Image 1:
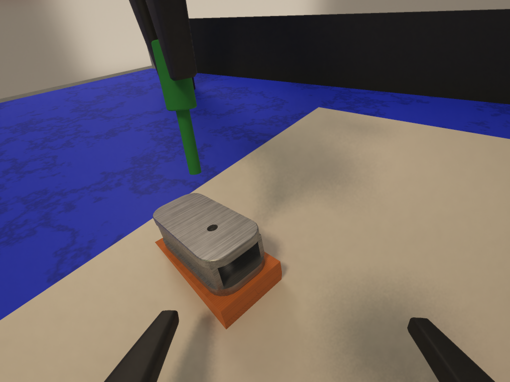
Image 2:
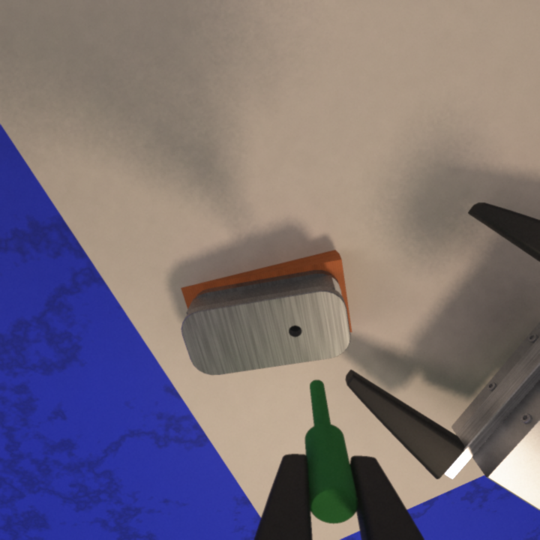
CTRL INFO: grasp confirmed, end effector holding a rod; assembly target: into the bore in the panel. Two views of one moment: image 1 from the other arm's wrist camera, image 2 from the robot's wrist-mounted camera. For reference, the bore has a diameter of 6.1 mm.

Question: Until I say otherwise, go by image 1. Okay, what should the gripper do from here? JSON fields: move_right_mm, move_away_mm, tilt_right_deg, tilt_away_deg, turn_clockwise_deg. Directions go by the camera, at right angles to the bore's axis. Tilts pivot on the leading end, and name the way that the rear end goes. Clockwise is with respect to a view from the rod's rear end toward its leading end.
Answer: {"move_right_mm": -0.1, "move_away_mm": 7.3, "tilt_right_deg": -5, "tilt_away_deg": -1, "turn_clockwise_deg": 0}
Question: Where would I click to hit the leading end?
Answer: [195, 172]
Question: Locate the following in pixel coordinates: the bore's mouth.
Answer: [212, 227]
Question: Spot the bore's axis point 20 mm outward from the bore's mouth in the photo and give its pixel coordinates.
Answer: [202, 196]
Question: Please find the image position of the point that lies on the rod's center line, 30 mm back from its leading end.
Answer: [180, 101]
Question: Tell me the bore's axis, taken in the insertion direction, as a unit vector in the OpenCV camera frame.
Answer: [0.16, 0.86, 0.49]
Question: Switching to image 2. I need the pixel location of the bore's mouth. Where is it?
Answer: [295, 331]
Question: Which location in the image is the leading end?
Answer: [316, 386]
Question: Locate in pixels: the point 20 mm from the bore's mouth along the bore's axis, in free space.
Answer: [296, 356]
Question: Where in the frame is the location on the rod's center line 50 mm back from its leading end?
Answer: [333, 505]
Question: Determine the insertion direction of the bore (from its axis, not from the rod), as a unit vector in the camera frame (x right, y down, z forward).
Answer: [0.04, -0.39, 0.92]
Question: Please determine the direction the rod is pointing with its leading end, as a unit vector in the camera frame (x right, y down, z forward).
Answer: [0.03, -0.30, 0.95]
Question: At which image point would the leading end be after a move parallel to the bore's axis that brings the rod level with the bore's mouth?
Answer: [310, 334]
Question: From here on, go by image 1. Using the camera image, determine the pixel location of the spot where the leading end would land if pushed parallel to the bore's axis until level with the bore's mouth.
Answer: [214, 235]
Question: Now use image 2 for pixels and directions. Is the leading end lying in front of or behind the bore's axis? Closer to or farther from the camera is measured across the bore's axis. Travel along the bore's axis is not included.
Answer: Behind
